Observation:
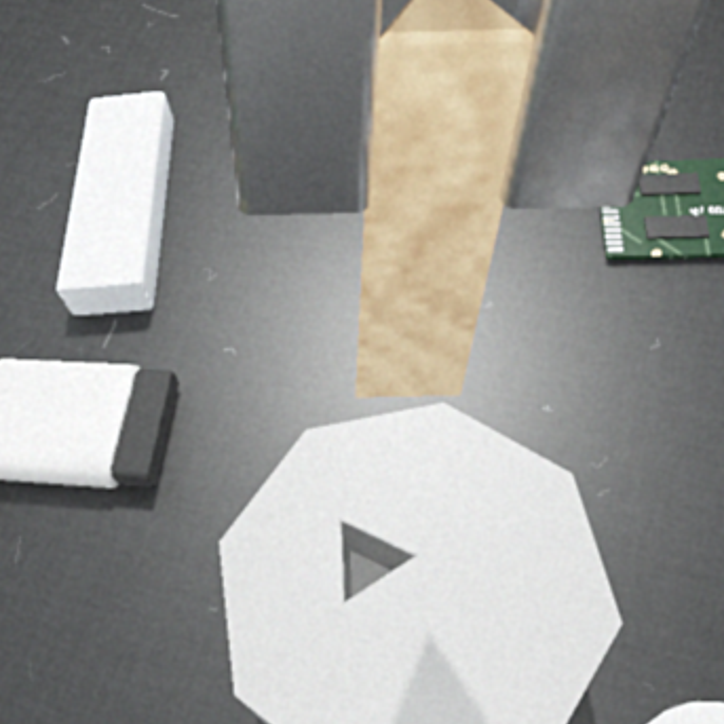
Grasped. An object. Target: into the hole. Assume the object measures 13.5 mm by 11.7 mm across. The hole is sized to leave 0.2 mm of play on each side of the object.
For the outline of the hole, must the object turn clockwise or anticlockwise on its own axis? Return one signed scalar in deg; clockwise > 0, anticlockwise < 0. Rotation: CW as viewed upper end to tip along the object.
-30
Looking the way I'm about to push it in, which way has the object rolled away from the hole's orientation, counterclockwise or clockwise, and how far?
Clockwise, 30°.
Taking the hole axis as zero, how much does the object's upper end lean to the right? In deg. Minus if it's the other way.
8
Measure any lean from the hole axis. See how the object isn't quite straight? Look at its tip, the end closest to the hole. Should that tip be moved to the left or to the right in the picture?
Right
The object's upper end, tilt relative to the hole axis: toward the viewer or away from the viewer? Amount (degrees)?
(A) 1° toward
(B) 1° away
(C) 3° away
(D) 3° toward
C
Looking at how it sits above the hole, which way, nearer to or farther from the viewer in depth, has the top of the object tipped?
Away from the viewer
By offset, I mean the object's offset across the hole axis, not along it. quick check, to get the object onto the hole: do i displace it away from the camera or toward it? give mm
toward the camera, 9.2 mm
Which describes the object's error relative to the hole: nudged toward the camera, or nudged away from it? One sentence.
It's nudged away from the camera.
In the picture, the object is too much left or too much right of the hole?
Too much right
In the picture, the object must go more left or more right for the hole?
More left
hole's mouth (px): (366, 558)
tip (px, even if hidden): (405, 374)
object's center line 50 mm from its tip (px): (445, 54)
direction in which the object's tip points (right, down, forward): [0.02, 0.59, 0.81]
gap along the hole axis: 4.25 cm
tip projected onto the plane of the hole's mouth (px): (417, 496)
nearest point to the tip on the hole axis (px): (337, 450)
